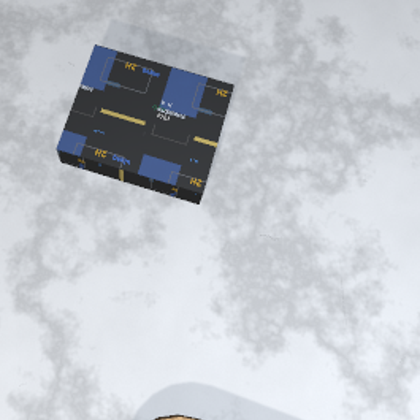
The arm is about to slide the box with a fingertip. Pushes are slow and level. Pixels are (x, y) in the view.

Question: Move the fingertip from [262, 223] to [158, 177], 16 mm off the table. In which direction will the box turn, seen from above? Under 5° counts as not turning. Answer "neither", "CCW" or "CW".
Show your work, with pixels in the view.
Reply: In the view, it goes mostly left.
The center of mass is at [146, 124].
The push's line passes below the center of mass.
Pushing left, below the center of mass, turns it clockwise.
Answer: CW
